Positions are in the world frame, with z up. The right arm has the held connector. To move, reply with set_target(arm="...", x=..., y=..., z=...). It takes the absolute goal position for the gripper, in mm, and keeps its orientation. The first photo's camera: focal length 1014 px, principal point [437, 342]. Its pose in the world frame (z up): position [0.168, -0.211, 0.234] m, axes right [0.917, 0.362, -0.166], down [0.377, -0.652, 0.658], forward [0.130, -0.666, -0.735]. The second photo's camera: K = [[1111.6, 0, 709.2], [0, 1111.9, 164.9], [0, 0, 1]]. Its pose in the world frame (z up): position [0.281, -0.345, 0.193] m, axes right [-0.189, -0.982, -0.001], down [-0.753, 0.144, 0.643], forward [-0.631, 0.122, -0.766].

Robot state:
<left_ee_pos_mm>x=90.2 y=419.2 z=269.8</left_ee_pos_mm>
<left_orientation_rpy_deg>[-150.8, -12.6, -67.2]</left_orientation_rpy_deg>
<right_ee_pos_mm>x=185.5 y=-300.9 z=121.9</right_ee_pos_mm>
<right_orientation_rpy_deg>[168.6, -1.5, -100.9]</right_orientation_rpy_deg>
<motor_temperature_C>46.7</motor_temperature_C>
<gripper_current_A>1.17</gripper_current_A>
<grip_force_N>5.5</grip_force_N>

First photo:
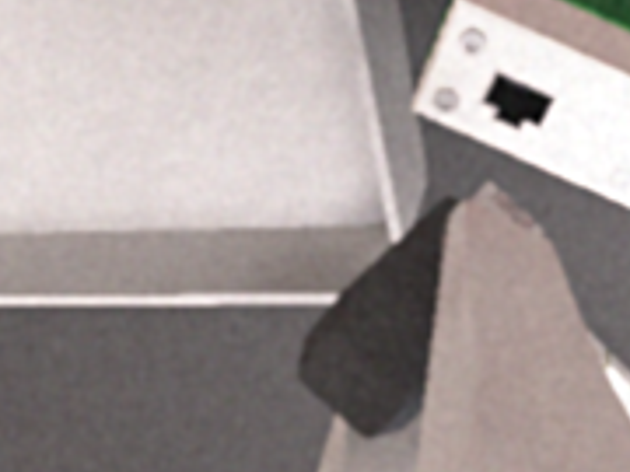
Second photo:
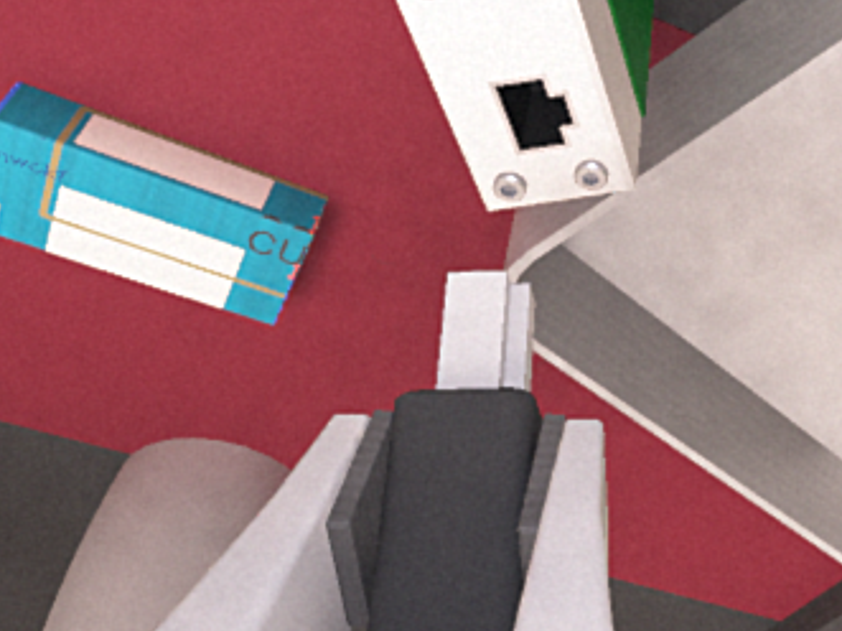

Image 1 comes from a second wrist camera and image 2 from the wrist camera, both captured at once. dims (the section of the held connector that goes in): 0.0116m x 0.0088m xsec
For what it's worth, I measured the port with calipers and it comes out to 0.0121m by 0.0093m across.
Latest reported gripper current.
1.17 A

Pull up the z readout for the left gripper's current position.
269.8

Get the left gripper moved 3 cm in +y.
set_target(arm="left", x=90.2, y=449.2, z=269.8)

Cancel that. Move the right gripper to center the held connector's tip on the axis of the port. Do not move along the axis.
set_target(arm="right", x=183.4, y=-301.0, z=121.9)
